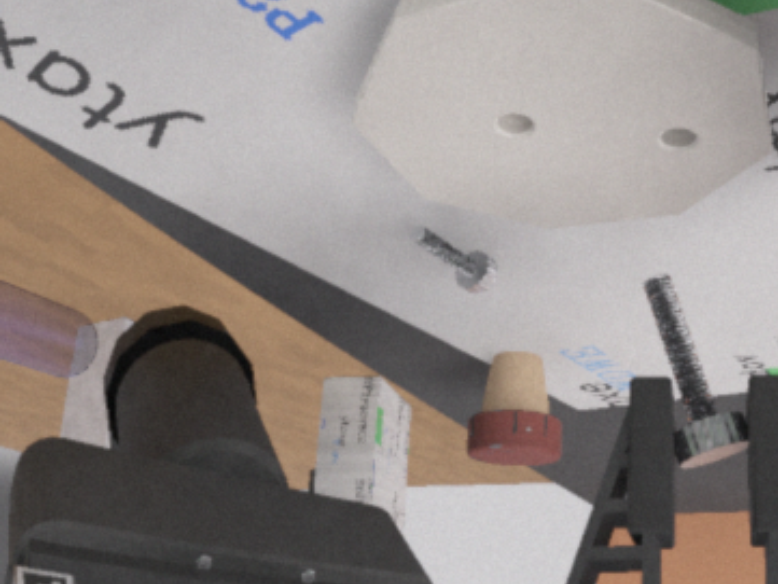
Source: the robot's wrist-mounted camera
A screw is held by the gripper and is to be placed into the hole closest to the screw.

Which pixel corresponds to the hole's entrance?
(678, 140)
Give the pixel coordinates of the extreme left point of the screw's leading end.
(642, 284)
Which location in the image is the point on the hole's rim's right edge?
(696, 140)
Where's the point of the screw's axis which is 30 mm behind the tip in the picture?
(715, 453)
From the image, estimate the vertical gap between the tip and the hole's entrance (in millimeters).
29.7 mm
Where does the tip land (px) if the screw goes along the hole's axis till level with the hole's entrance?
(657, 132)
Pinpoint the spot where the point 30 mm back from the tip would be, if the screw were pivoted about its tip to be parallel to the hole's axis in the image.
(656, 461)
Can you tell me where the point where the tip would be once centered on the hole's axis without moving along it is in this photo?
(679, 286)
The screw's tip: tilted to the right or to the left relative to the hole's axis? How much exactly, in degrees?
left, 18 degrees
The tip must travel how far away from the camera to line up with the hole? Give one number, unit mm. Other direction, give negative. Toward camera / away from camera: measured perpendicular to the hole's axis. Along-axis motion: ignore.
2.5
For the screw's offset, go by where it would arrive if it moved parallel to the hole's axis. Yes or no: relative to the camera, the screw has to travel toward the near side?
No
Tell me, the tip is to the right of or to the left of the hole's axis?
left
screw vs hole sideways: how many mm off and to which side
3.8 mm, left
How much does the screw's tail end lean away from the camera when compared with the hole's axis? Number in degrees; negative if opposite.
1
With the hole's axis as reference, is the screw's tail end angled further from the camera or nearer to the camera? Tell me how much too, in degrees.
further, 1 degree
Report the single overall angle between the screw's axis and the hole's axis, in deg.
18 degrees
